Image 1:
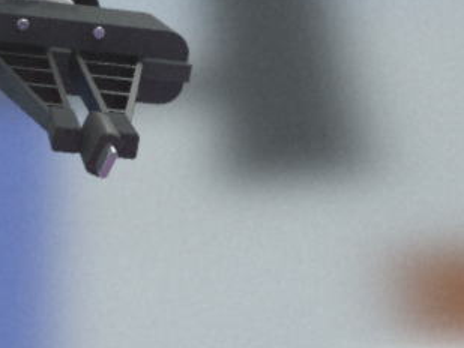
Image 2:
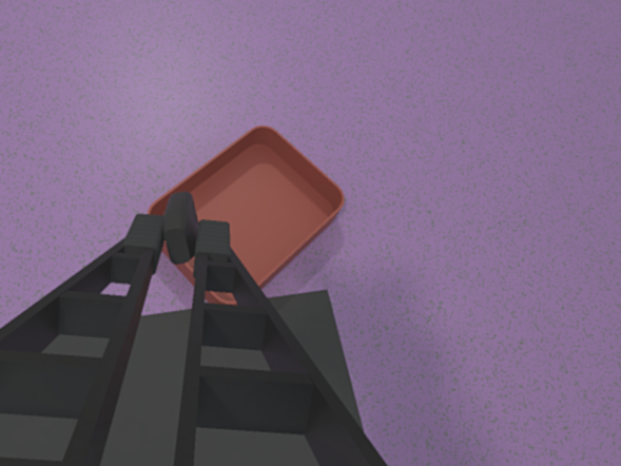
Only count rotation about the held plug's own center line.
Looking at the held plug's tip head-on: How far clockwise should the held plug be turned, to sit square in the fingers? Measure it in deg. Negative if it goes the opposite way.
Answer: -17
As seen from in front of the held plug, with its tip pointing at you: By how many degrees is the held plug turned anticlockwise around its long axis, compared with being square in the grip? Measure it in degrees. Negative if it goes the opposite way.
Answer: -17
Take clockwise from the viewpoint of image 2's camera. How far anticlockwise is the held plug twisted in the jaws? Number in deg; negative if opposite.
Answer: 17
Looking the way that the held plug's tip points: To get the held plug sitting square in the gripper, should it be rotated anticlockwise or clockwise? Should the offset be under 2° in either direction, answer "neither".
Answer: clockwise
